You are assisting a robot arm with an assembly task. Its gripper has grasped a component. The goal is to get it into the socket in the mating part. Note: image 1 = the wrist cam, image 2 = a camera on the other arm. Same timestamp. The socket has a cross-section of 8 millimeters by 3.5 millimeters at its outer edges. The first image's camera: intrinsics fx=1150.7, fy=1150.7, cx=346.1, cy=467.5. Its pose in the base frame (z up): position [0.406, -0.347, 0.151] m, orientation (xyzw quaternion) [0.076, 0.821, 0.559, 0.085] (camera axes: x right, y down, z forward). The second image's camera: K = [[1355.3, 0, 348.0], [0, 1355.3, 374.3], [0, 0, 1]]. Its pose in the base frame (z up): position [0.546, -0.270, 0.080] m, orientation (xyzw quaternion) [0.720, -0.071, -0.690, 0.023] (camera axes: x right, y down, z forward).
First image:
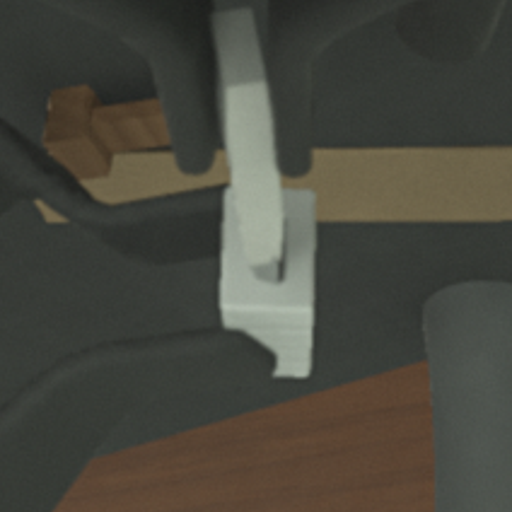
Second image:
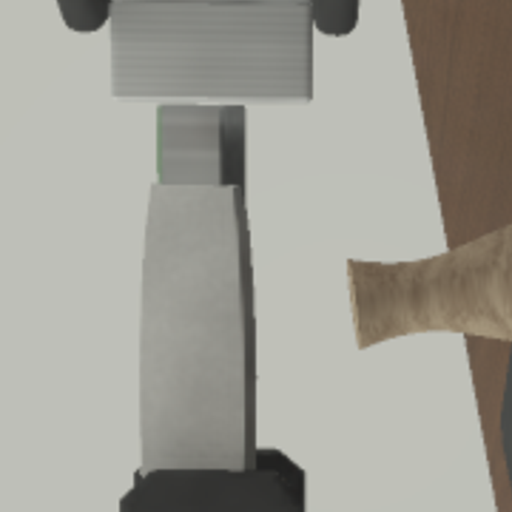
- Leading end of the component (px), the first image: x=262, y=258
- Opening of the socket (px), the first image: x=268, y=247
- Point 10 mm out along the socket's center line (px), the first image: x=267, y=206
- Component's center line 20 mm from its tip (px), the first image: x=252, y=172
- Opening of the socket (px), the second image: x=216, y=102
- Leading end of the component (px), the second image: x=197, y=104
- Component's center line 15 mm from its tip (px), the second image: x=198, y=299
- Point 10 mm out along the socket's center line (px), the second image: x=217, y=232
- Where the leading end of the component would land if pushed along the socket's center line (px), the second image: x=197, y=102
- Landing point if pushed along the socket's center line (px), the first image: x=262, y=258
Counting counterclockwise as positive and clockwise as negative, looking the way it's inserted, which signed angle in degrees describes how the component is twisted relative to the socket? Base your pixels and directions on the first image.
12°
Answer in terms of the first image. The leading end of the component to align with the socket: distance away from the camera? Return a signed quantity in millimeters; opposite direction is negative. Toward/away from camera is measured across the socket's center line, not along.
1
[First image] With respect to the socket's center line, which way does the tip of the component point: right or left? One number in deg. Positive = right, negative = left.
1
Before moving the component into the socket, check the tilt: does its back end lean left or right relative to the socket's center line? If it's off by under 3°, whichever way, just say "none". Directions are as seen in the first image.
none
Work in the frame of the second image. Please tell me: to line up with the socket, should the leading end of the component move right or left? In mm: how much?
1 mm right
